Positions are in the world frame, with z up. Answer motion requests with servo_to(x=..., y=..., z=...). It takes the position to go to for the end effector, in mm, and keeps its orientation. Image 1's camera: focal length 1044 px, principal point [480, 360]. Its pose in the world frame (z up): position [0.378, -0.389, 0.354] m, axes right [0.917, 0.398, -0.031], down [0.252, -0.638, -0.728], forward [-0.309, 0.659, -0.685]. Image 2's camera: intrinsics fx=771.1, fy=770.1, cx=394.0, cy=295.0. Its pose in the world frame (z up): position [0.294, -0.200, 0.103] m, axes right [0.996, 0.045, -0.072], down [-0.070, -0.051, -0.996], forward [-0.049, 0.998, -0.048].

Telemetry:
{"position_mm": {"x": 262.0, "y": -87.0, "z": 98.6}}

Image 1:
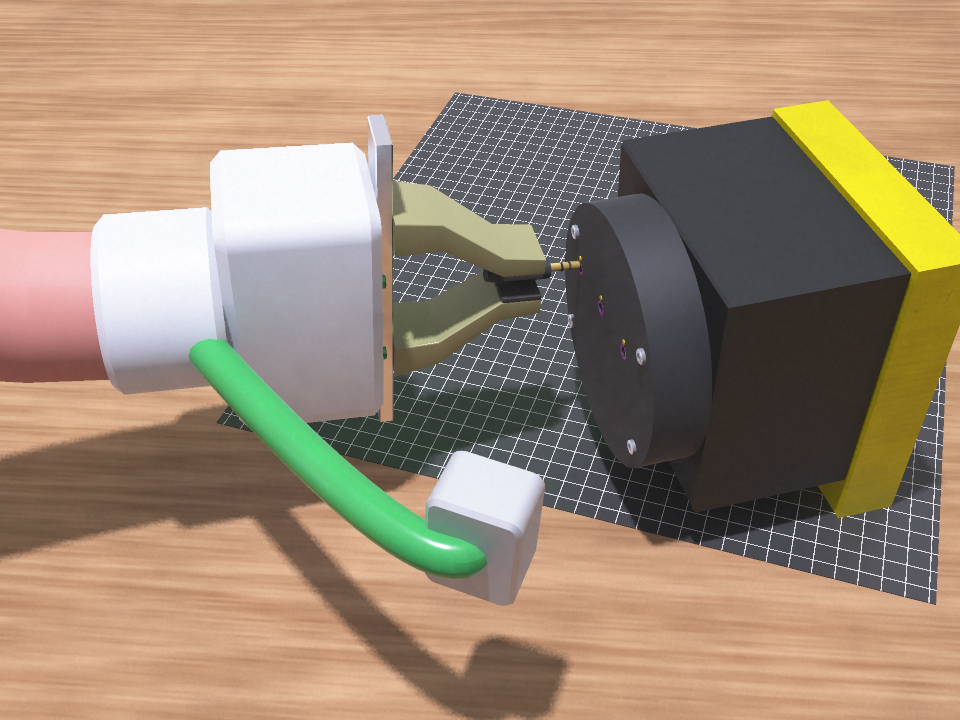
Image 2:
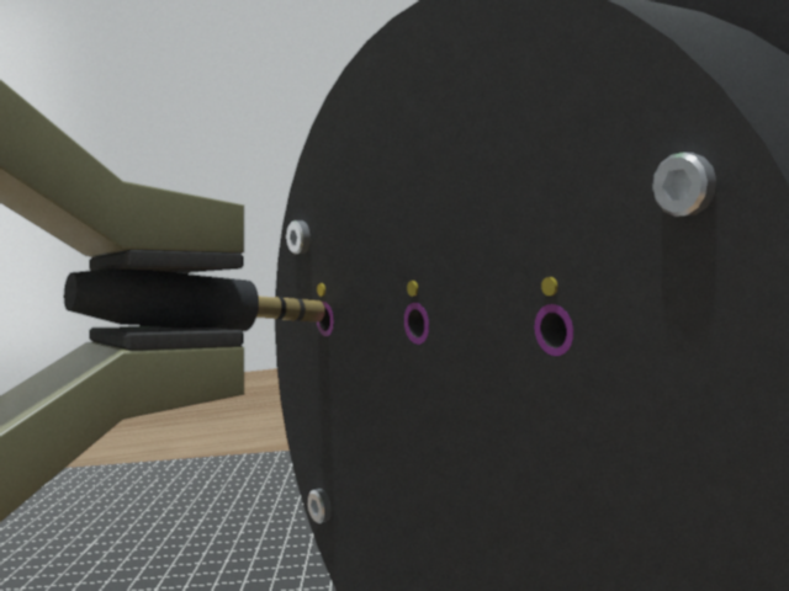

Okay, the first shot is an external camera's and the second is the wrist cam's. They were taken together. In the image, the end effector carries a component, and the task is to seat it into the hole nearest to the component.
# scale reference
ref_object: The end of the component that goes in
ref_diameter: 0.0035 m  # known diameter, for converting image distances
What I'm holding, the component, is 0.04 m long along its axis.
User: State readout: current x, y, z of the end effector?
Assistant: {"x": 262.0, "y": -87.0, "z": 98.6}
